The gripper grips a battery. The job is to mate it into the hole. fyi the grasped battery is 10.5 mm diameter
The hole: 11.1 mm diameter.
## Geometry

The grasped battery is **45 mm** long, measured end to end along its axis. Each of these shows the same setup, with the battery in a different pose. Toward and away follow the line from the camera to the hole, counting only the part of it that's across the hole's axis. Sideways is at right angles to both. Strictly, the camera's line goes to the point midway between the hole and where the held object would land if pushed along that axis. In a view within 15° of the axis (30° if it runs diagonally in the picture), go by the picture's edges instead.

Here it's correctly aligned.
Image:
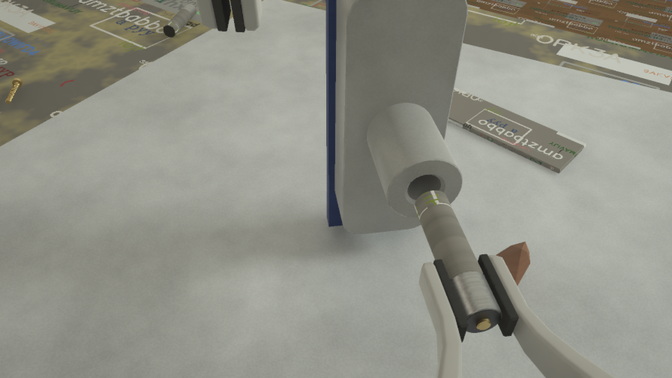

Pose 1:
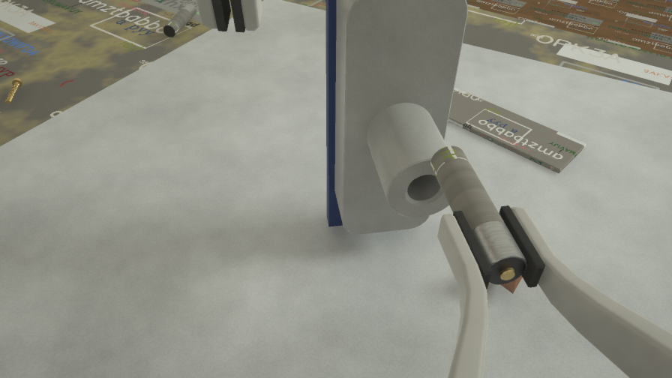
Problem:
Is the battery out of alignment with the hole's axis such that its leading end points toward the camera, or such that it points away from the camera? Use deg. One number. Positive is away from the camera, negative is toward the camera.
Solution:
0

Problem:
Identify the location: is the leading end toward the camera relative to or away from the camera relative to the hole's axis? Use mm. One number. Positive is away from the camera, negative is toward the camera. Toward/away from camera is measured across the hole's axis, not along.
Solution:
-10.1
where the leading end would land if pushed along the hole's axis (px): [445, 155]
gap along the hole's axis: 1.9 mm

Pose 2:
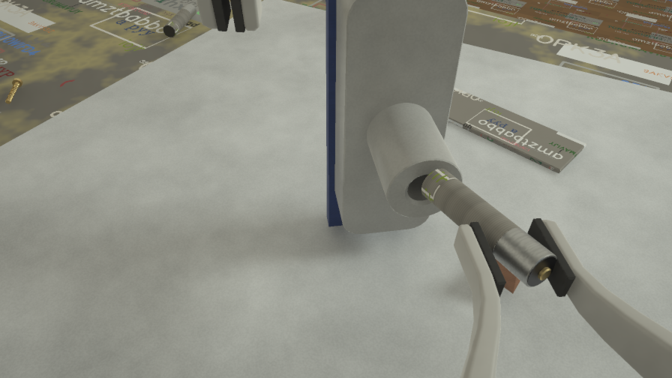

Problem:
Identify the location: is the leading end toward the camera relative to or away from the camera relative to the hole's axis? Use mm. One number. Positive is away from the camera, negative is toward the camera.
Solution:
-3.3
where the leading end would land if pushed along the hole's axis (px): [432, 178]
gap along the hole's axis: 1.8 mm
